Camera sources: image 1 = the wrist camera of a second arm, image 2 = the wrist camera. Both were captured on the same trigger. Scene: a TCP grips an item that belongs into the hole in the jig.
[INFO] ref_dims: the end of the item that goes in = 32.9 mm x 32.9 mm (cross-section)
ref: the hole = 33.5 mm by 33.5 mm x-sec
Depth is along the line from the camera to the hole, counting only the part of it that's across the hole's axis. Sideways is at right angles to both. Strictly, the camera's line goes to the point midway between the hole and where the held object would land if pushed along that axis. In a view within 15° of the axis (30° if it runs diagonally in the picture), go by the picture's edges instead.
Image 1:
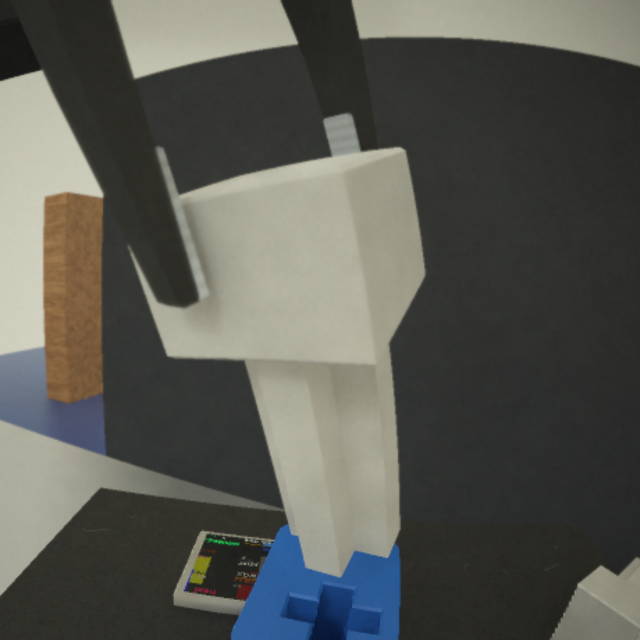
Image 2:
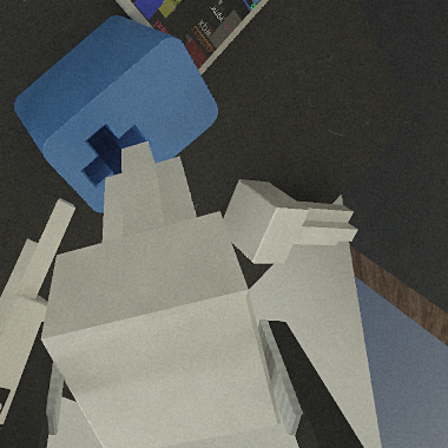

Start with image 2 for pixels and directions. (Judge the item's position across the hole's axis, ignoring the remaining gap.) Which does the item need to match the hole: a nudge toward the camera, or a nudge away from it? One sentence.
It needs a nudge away from the camera.
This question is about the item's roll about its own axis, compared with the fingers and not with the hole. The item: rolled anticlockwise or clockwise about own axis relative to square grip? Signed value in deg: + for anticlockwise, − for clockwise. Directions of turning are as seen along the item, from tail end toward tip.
18
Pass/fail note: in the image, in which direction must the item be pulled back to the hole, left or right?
Left
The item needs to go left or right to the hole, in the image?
Left
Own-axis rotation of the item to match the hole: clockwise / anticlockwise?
Anticlockwise
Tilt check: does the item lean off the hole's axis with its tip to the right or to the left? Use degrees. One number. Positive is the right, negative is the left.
17
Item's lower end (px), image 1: (345, 535)
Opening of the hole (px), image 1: (333, 613)
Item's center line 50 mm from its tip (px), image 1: (324, 402)
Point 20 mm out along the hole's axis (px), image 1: (344, 568)
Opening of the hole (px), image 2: (116, 156)
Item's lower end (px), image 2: (145, 177)
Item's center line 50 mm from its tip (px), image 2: (153, 245)
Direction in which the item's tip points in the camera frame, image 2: [0.00, -0.50, 0.87]
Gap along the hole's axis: 31 mm
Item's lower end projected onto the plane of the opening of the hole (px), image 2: (118, 150)
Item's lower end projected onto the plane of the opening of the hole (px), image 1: (329, 607)
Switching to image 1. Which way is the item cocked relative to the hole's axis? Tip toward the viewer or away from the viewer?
Away
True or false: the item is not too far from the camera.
False
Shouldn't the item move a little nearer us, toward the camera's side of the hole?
Yes
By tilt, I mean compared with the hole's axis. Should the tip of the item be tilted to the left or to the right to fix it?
The tip should be tilted to the left.
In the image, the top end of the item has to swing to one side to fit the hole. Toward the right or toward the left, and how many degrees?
Toward the right, 12°
